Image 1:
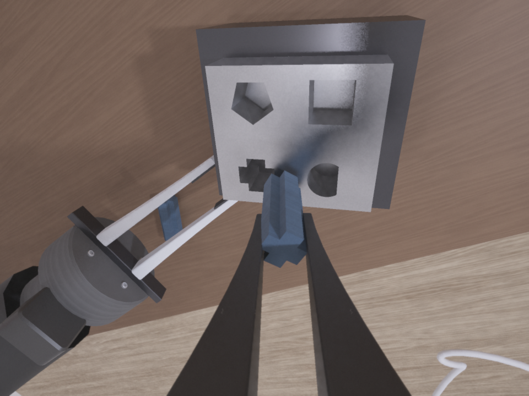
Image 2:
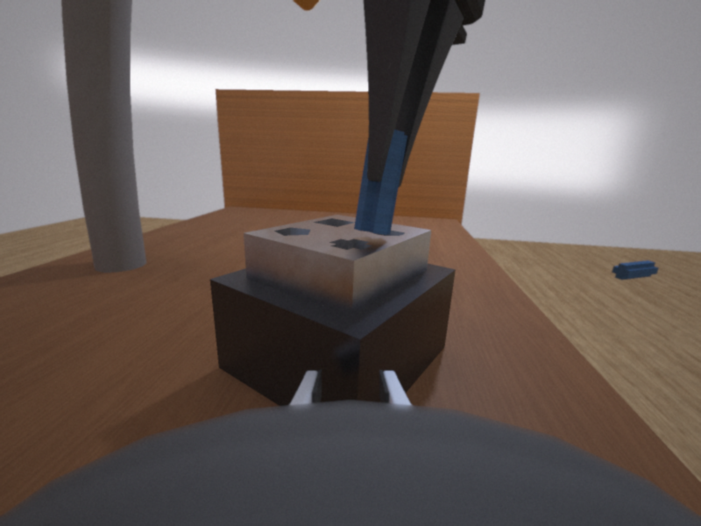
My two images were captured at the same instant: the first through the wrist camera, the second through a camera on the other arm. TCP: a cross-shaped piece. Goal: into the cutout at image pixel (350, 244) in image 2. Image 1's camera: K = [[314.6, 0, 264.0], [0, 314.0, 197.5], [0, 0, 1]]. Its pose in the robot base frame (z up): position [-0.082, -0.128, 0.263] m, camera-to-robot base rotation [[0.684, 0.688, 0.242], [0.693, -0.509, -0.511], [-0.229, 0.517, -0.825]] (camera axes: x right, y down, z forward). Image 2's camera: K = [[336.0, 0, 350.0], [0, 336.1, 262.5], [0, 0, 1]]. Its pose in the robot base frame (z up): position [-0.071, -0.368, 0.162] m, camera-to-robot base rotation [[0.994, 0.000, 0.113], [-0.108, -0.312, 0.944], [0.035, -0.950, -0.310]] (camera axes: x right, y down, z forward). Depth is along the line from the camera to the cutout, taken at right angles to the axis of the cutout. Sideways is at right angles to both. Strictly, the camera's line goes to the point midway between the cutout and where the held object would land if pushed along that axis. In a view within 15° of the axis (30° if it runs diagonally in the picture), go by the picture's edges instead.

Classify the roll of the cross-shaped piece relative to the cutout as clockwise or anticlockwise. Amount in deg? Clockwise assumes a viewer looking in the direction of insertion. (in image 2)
clockwise, 32°
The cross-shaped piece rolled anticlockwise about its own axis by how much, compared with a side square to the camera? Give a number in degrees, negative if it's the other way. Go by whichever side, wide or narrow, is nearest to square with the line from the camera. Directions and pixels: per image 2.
28
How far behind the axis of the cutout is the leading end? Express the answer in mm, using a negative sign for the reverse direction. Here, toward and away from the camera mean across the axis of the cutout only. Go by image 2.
10.6
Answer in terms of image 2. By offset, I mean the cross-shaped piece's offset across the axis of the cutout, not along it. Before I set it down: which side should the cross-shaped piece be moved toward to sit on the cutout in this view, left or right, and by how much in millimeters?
Left, 10.4 millimeters
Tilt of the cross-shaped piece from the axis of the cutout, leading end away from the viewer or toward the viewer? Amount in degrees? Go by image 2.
toward, 9°
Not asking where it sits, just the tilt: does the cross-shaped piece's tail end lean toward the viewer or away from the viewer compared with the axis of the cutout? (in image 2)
away
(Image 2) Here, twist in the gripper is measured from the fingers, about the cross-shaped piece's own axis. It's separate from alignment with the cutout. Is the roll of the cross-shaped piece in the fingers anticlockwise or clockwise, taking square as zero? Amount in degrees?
clockwise, 32°
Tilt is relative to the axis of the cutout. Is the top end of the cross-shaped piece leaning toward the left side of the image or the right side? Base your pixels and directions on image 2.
Right side
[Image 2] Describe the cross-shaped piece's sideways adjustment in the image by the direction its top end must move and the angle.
Left, 6°
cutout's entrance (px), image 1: (256, 175)
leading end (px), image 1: (282, 186)
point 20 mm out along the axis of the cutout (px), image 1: (246, 195)
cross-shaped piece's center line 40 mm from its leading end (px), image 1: (283, 235)
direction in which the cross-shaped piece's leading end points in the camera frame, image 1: [0.04, -0.53, 0.85]
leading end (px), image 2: (372, 231)
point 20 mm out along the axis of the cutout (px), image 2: (352, 202)
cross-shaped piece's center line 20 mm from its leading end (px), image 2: (378, 192)
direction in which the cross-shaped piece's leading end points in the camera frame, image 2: [-0.15, 0.97, 0.16]
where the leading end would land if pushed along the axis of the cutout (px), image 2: (371, 239)
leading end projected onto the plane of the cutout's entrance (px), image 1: (283, 182)
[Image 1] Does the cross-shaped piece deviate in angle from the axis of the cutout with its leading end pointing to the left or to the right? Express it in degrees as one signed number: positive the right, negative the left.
-10
